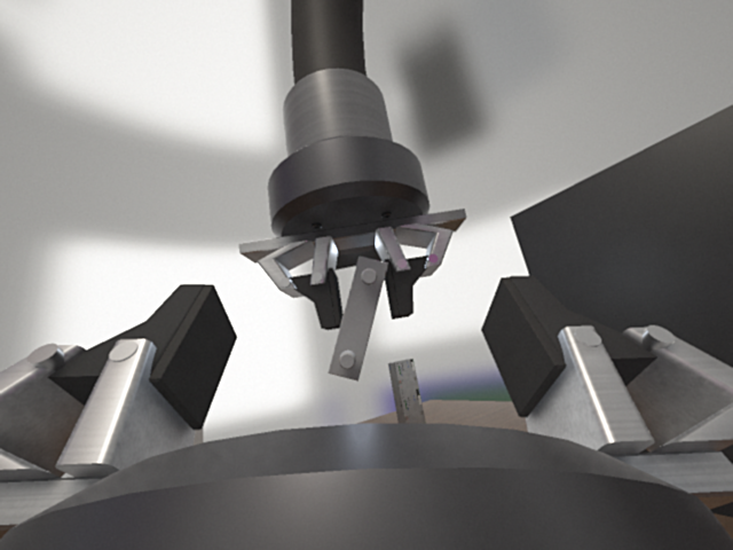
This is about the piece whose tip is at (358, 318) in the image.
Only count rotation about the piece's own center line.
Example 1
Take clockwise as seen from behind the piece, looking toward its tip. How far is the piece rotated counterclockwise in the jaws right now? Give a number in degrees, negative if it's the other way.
24
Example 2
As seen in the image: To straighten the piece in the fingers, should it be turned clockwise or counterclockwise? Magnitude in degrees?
24° counterclockwise
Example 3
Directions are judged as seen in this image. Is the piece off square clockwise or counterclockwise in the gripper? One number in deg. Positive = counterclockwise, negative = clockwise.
-24
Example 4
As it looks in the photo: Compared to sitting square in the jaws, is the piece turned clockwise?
Yes
